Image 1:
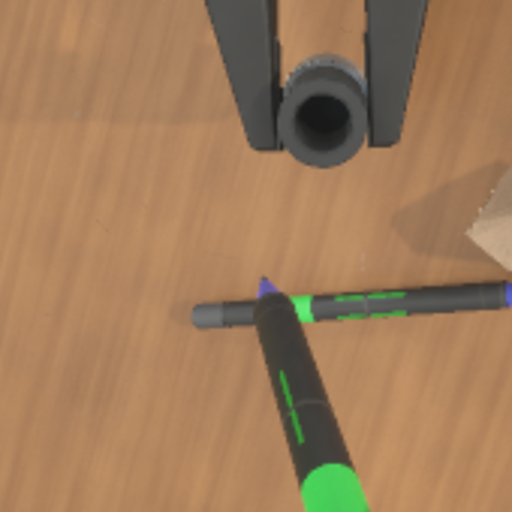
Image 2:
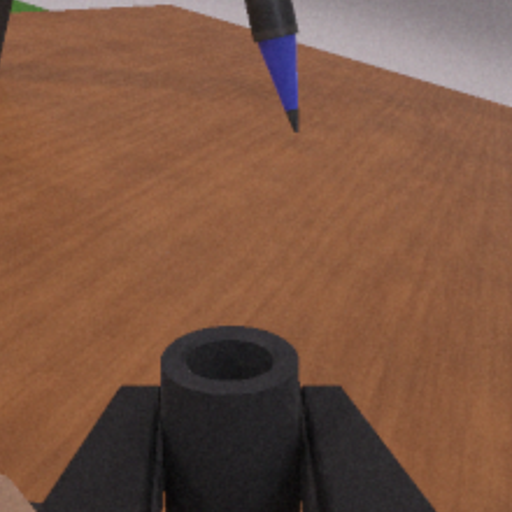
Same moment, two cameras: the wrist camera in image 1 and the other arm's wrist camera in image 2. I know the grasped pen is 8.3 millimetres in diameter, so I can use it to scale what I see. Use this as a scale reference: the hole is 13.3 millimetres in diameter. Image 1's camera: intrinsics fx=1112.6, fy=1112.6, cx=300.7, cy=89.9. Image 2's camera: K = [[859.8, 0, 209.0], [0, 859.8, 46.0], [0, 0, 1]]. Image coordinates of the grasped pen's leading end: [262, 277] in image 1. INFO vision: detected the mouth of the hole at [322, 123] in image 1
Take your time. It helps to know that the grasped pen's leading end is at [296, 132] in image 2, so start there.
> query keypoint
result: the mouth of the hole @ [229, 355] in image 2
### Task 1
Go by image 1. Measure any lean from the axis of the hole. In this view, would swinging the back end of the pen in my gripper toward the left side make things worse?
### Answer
No

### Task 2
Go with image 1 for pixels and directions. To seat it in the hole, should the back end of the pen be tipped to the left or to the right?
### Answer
left
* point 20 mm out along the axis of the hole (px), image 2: [227, 227]
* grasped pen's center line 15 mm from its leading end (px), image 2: [279, 50]
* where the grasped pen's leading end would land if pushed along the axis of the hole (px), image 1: [271, 244]
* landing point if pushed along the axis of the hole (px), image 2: [297, 280]
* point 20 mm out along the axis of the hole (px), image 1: [320, 137]

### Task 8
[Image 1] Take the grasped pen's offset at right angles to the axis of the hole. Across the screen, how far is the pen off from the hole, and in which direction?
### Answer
12 mm to the left

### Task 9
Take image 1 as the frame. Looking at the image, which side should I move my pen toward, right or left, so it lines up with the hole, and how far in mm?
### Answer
Right, 12 mm
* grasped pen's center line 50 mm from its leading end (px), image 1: [299, 393]
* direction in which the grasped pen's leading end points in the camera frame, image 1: [-0.15, -0.22, 0.96]
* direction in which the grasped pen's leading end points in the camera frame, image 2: [0.21, 0.98, 0.01]

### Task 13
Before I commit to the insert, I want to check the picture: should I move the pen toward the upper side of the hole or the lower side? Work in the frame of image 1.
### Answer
Move it toward the upper side in the picture.

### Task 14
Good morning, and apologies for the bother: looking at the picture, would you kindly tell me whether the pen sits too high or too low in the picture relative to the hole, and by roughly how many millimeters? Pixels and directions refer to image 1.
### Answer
Too low, by 28 mm

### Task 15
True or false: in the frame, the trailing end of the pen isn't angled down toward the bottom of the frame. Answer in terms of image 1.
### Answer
False

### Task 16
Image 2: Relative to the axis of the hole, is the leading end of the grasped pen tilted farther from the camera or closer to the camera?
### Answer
closer

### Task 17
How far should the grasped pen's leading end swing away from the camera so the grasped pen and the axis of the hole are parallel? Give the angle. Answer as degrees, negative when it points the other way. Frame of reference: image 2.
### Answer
6
